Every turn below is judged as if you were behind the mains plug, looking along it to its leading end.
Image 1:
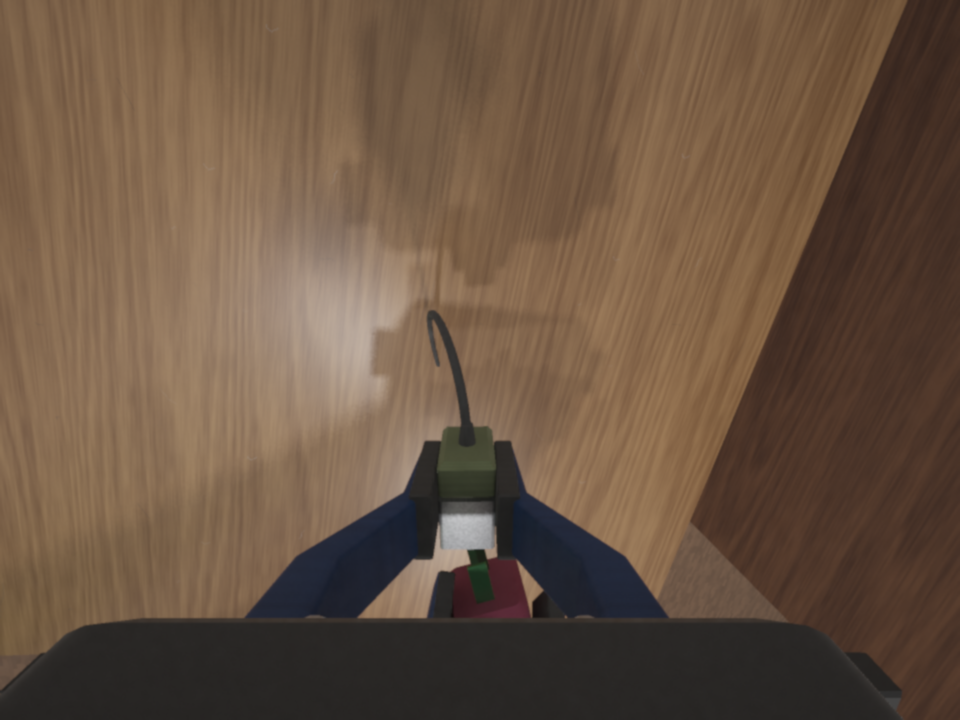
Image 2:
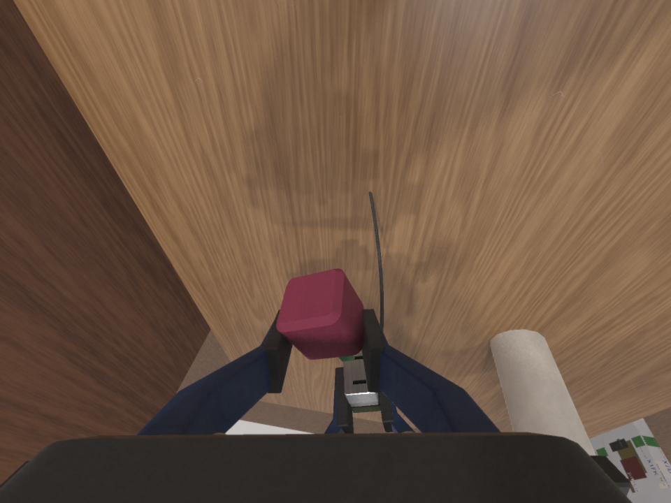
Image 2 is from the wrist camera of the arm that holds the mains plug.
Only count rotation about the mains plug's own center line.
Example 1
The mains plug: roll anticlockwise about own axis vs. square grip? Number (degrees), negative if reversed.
-6

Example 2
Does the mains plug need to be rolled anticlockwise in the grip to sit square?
Yes

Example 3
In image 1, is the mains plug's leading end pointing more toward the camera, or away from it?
Toward
